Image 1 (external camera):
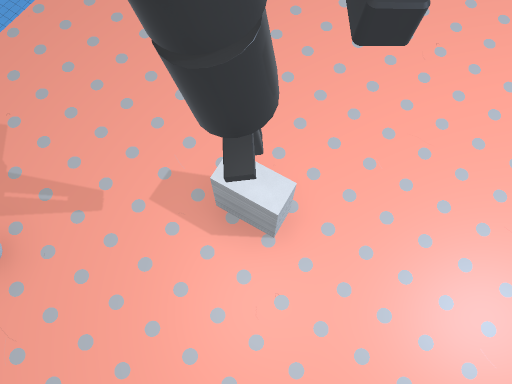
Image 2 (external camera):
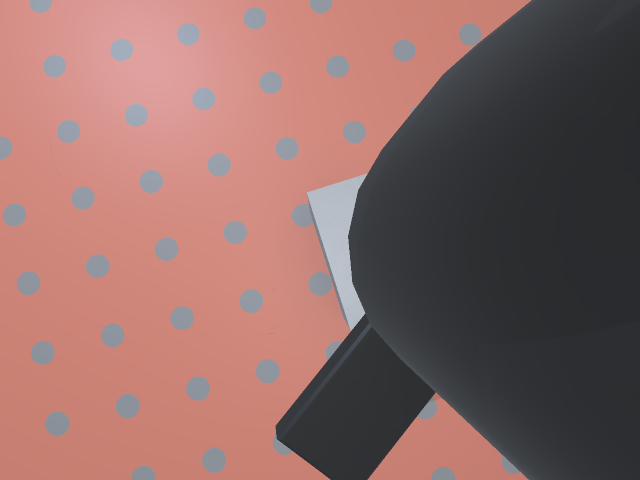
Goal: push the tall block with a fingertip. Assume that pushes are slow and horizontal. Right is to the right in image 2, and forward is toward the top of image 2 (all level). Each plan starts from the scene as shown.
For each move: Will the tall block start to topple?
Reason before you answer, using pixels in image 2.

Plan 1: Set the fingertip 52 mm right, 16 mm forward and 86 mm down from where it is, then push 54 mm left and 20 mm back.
Center of mass: [356, 253]
Path: [480, 203] to [366, 246]
The push is 68 mm up, and the edge of the base is 16 mm past the center of mass.
Tipping takes table friction over about 0.2, and most tables have more.
Answer: Yes.

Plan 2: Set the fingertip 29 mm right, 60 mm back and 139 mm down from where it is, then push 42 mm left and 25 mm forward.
Center of mass: [356, 253]
Path: [412, 350] to [337, 306]
The push is 15 mm up, and the edge of the base is 35 mm past the center of mass.
Tipping takes table friction over about 2.3, and most tables have less.
Answer: No.
